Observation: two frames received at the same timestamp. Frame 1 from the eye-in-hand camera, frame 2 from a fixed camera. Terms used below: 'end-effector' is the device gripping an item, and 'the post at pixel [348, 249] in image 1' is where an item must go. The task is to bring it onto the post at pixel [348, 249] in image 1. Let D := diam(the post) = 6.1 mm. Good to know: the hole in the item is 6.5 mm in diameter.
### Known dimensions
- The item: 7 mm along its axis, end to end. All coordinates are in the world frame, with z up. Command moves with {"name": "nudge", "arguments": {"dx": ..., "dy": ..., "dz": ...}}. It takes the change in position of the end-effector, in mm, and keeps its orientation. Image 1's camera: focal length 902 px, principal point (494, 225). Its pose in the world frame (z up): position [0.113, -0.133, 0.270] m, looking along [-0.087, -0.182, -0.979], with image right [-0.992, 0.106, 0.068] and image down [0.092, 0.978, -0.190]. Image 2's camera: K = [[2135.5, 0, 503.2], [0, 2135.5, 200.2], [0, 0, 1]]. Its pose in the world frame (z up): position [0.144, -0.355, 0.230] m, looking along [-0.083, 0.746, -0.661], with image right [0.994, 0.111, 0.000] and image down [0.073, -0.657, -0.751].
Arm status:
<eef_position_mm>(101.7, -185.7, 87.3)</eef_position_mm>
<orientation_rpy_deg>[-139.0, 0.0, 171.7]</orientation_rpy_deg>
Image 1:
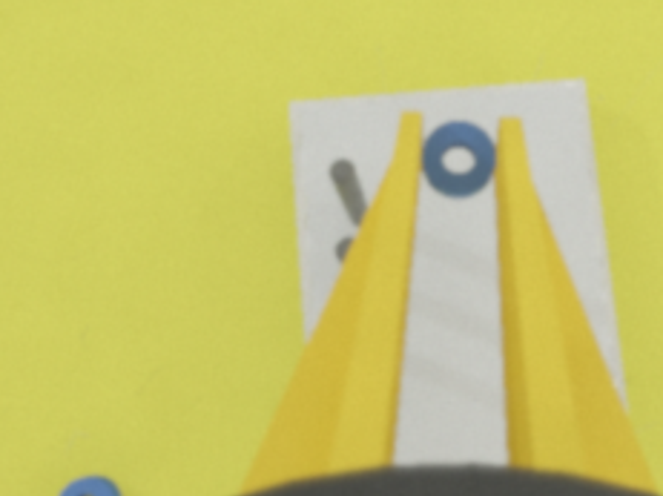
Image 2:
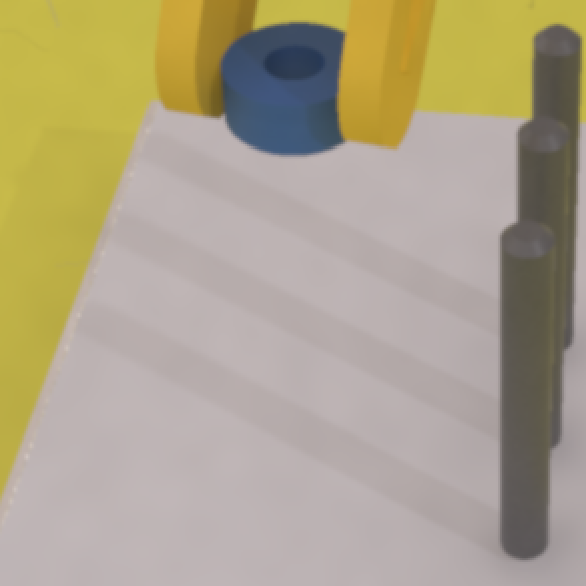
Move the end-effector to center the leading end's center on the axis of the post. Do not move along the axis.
{"name": "nudge", "arguments": {"dx": 25.2, "dy": 14.2, "dz": 0.0}}
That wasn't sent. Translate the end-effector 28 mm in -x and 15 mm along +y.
{"name": "nudge", "arguments": {"dx": -28.0, "dy": 15.0, "dz": 0.0}}
